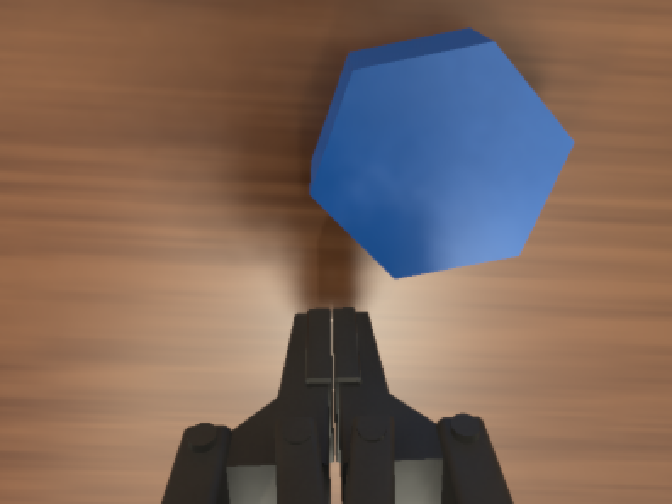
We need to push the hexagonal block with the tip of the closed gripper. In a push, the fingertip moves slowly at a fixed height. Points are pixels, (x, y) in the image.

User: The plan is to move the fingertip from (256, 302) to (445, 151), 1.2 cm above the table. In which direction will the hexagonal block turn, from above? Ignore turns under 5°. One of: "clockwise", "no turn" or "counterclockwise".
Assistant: no turn
